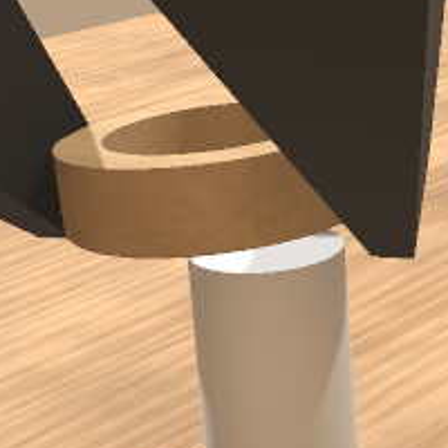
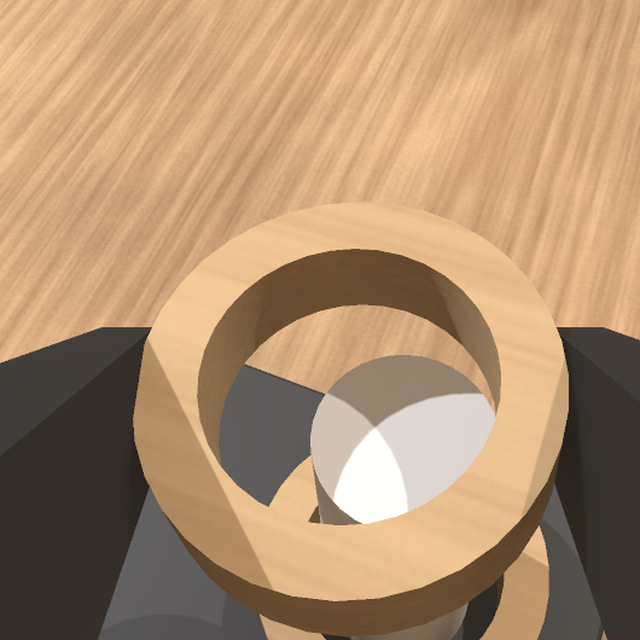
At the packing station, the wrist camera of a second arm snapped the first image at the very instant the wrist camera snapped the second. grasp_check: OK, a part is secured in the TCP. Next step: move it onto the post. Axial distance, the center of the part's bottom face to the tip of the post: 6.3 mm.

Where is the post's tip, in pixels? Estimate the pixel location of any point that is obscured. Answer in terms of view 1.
(265, 246)

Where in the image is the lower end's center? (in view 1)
(223, 208)

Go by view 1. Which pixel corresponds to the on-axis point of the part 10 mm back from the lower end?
(215, 145)

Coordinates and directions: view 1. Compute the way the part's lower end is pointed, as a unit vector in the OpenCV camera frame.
[0.12, 0.97, 0.19]

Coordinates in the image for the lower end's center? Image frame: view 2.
(356, 424)

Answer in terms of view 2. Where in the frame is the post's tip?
(405, 439)

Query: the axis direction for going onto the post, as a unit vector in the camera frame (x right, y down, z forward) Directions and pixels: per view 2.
[0.03, 0.63, 0.77]

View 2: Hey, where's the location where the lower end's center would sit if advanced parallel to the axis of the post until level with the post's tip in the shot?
(357, 446)

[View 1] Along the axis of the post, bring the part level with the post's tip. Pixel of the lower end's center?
(227, 247)

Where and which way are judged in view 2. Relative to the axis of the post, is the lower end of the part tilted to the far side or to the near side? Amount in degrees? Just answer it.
0 degrees

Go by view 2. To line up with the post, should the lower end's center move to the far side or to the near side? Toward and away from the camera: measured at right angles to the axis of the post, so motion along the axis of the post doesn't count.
far side

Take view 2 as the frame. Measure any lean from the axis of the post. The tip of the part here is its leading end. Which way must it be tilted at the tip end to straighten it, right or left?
left

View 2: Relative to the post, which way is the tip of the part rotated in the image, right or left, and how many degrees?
Right, 3 degrees

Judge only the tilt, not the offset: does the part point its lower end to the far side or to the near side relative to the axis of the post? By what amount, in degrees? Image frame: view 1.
near side, 1 degree
